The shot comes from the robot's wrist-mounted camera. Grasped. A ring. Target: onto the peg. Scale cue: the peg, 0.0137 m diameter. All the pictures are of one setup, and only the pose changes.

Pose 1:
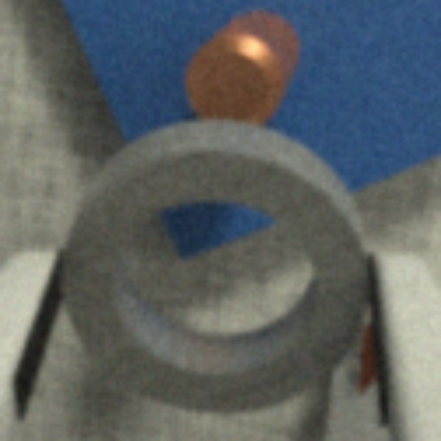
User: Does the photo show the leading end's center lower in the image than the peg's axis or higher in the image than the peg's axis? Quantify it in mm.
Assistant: 18.2 mm lower
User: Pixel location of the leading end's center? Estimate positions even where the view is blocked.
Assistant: x=218, y=254
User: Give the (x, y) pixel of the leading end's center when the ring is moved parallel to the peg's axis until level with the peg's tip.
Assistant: x=236, y=213
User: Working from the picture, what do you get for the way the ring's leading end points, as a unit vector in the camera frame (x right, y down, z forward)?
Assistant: [0.00, -0.33, 0.95]

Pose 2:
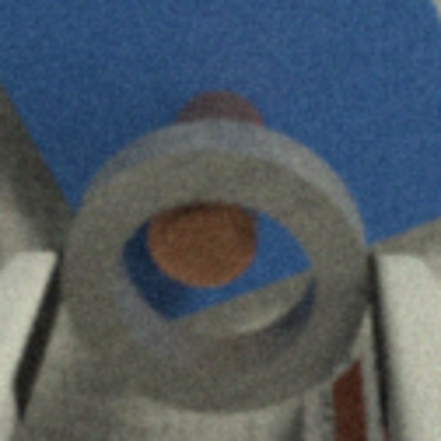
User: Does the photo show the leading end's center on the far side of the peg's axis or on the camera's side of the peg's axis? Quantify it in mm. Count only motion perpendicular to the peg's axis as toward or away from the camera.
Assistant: 0.4 mm to the far side
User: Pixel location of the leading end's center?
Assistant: x=218, y=254
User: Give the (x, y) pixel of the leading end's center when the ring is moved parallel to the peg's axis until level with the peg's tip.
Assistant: x=218, y=253
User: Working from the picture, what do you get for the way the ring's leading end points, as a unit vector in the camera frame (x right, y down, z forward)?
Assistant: [0.00, -0.32, 0.95]

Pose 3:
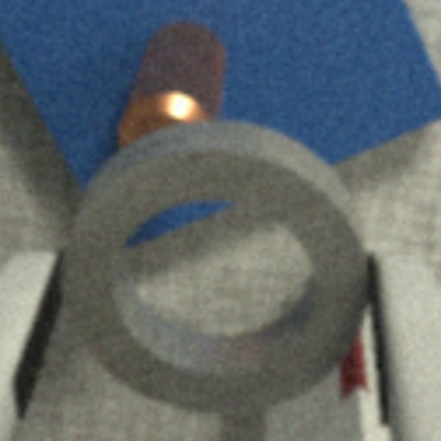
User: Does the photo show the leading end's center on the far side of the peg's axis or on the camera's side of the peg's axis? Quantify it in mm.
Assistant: 4.1 mm to the far side
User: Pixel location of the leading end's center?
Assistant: x=218, y=254
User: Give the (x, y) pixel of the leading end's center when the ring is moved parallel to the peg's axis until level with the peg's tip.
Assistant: x=225, y=181
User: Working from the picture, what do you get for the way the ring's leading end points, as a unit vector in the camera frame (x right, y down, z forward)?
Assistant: [0.00, -0.33, 0.95]

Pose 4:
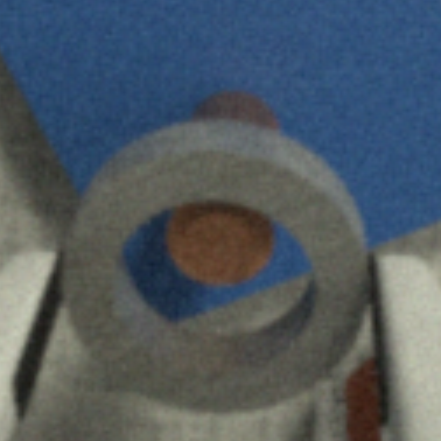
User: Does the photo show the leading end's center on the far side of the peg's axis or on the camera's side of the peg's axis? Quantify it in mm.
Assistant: 0.0 mm
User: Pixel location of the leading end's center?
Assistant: x=218, y=254
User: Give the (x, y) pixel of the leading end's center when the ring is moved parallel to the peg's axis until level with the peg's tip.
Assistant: x=219, y=247
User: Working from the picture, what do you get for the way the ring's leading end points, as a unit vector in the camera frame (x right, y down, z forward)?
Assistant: [0.00, -0.33, 0.95]

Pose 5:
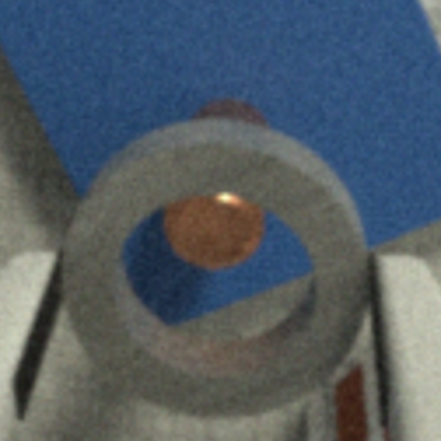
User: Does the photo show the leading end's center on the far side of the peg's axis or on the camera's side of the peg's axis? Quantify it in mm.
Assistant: 1.9 mm to the camera's side
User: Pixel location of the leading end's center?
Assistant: x=218, y=257
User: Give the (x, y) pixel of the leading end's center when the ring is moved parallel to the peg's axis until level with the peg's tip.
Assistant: x=224, y=218
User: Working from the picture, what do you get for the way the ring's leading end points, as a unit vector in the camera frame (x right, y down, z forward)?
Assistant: [-0.01, -0.25, 0.97]

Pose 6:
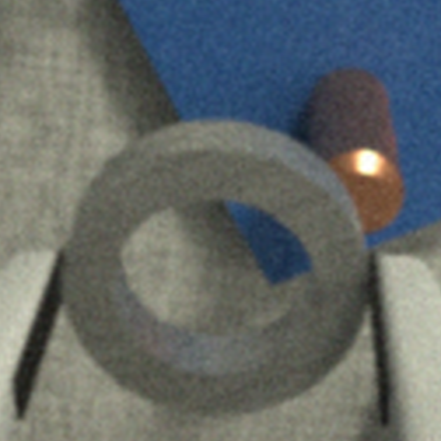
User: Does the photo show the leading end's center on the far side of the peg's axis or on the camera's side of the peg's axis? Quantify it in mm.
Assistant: 4.4 mm to the camera's side
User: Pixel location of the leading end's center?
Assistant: x=217, y=254
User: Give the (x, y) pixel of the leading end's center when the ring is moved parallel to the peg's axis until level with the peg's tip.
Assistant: x=227, y=171
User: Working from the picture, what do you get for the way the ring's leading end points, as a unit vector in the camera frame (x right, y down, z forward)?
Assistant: [-0.03, -0.31, 0.95]

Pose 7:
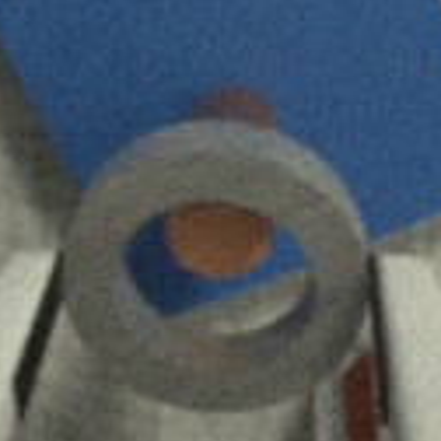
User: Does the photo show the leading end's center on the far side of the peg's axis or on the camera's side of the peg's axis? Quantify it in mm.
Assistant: 0.1 mm to the camera's side
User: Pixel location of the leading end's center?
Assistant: x=218, y=253
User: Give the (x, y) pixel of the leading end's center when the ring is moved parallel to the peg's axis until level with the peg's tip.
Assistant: x=220, y=238
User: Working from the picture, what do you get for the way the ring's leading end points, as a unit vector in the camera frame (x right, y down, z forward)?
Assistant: [0.00, -0.33, 0.94]

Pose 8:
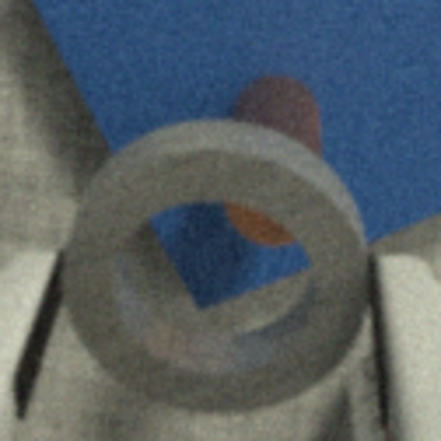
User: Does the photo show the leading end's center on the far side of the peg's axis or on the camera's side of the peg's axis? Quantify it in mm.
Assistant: 1.2 mm to the far side
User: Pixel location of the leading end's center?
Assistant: x=218, y=254
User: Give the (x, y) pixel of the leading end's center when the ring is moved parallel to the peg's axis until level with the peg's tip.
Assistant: x=223, y=211
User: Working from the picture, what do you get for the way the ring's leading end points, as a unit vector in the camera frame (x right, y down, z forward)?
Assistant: [0.00, -0.33, 0.95]
